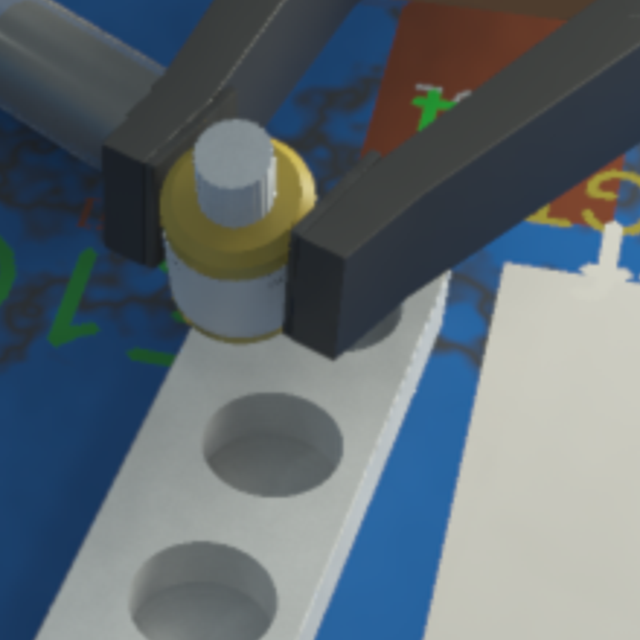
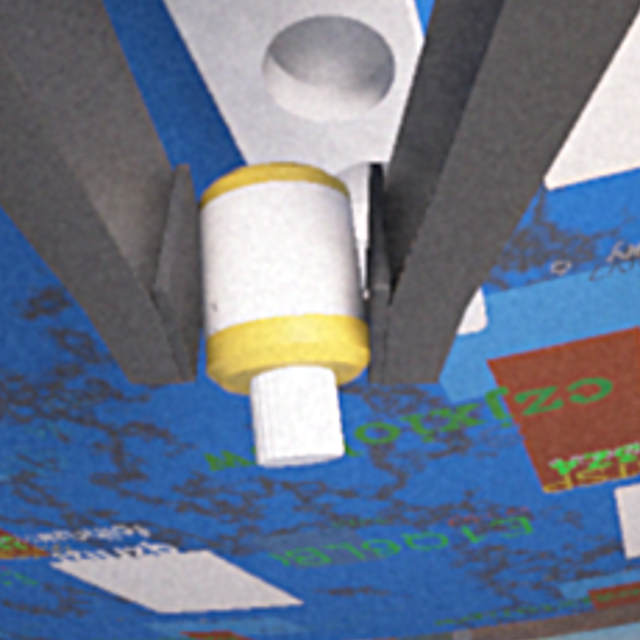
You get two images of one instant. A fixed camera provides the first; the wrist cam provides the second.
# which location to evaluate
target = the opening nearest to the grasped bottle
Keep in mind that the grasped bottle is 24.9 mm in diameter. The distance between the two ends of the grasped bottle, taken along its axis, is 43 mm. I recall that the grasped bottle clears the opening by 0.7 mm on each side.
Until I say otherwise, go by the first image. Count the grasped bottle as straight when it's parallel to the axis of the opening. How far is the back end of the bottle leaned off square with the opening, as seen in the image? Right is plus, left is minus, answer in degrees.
-3°
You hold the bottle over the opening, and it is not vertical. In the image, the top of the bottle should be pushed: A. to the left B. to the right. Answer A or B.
B
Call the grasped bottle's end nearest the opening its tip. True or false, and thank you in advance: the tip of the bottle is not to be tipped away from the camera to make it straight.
True
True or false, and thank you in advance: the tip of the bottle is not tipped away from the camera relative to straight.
False
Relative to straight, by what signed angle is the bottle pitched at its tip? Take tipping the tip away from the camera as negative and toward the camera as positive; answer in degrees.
-18°
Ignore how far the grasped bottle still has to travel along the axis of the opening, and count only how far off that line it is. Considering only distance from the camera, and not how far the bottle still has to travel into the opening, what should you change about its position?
Move it closer to the camera
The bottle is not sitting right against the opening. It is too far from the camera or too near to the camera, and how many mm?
Too far from the camera, by 5 mm.
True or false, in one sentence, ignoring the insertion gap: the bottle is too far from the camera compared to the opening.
True, it is too far from the camera.
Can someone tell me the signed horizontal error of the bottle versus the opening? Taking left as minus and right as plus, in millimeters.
-7 mm
